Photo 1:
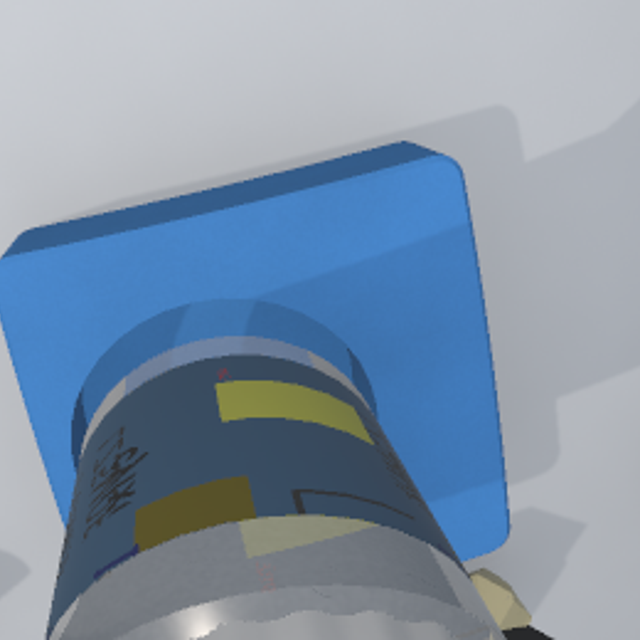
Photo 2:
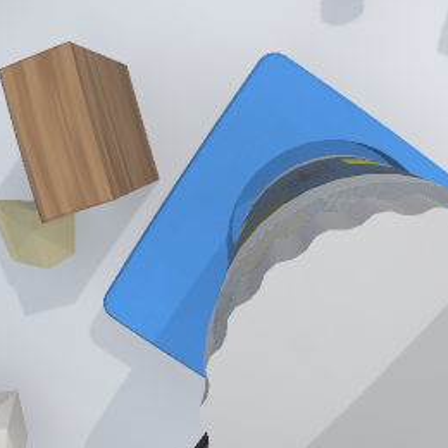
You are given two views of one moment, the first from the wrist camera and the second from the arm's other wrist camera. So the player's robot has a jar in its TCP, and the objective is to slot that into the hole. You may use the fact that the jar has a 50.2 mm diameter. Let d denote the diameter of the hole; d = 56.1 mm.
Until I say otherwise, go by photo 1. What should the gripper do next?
It's lined up and straight, so slide it straight in.
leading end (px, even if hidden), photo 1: (230, 468)
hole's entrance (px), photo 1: (226, 442)
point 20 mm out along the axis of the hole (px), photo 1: (234, 498)
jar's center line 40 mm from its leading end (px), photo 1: (255, 613)
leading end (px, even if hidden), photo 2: (339, 257)
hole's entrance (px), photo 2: (333, 246)
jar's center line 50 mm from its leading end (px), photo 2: (372, 326)
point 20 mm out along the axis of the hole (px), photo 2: (342, 264)
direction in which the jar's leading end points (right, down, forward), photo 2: [-0.01, -0.20, 0.98]
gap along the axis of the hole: 10.9 mm
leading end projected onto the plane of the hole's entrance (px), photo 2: (334, 248)
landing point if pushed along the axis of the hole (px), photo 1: (226, 439)
